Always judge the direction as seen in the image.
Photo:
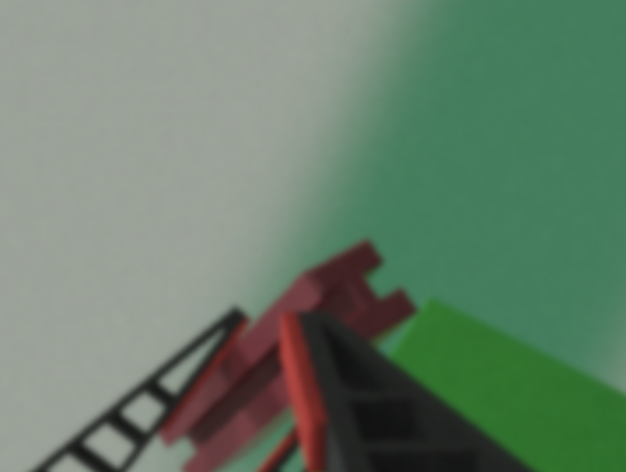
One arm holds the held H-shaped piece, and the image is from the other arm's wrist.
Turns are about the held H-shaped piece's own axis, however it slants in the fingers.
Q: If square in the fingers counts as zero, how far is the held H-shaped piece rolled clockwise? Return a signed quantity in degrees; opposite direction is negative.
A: 22
